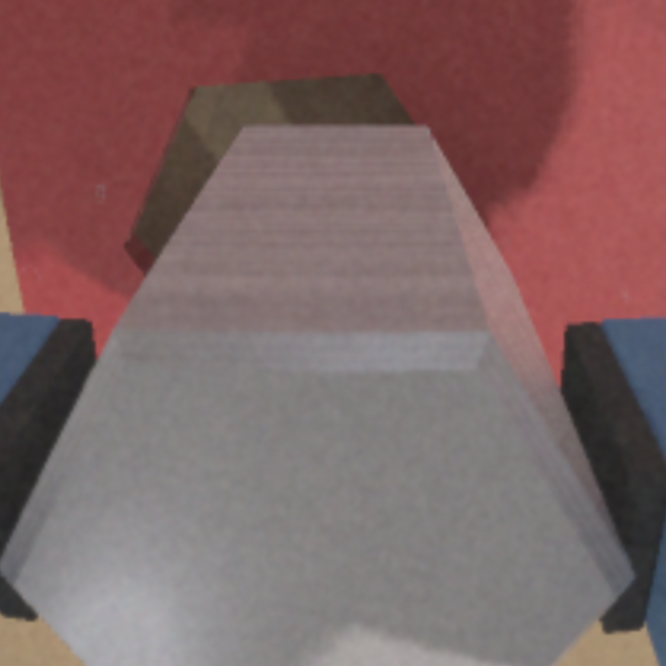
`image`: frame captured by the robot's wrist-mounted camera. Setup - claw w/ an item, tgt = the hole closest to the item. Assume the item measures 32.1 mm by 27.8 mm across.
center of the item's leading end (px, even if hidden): (337, 271)
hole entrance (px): (299, 238)
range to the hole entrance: 9.0 cm
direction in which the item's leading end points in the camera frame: [-0.01, -0.21, 0.98]
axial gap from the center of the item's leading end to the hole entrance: 4.6 mm
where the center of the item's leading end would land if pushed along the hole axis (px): (339, 254)
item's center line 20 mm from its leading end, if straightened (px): (322, 371)
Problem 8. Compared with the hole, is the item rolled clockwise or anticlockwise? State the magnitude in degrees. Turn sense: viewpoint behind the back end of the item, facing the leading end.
4 degrees clockwise
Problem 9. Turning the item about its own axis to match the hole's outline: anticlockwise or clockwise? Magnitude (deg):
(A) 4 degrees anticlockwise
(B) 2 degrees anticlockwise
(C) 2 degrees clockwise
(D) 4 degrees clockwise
A
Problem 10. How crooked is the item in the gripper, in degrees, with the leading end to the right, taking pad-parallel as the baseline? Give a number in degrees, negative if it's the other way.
-1
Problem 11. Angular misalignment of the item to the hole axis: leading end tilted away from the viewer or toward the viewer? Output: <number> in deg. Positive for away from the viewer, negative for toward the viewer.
+1
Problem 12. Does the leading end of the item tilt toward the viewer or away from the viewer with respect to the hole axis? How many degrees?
1 degree away
